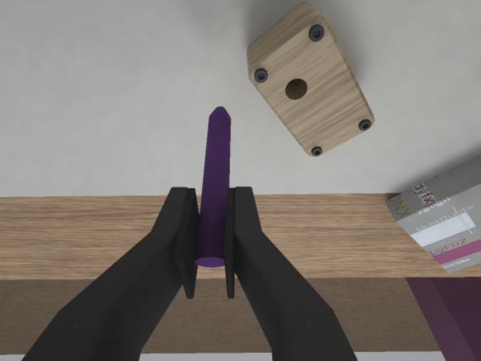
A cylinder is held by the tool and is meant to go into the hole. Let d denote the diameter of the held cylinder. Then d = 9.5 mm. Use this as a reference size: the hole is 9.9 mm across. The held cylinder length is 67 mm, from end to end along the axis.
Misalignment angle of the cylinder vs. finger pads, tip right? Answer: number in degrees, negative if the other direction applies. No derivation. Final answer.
0

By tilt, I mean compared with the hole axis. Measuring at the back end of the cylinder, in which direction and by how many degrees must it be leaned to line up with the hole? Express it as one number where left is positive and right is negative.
-2°

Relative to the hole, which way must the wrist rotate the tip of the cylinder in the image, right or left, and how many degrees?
Left, 2 degrees

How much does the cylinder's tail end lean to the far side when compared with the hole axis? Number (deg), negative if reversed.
11

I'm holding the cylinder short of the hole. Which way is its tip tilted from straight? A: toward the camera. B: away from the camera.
A

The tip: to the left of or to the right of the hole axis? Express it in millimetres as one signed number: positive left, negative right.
34.4

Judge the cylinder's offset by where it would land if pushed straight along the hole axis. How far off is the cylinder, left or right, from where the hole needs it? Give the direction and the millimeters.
34.4 mm left

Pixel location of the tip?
(220, 110)

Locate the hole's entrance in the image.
(296, 89)

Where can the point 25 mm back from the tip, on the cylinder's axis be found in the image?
(217, 153)

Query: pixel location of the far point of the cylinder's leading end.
(221, 114)

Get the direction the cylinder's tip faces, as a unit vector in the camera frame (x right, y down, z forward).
[-0.01, -0.82, 0.58]

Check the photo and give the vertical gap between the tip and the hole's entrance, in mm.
7.4

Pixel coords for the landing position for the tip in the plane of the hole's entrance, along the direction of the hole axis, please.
(221, 102)

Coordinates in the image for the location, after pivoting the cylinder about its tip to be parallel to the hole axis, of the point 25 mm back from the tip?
(217, 144)

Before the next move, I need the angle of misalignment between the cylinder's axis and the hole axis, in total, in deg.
11

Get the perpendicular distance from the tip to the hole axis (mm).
34.4
